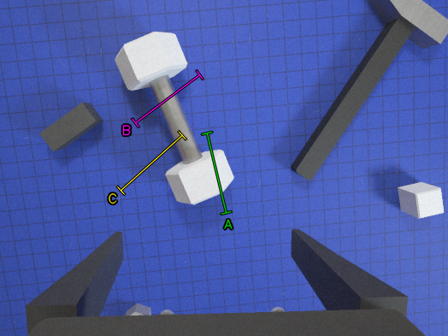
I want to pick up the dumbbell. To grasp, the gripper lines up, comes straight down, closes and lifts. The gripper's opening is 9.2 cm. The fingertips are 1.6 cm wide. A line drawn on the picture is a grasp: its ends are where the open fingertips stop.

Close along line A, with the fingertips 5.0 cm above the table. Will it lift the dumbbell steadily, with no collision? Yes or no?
No
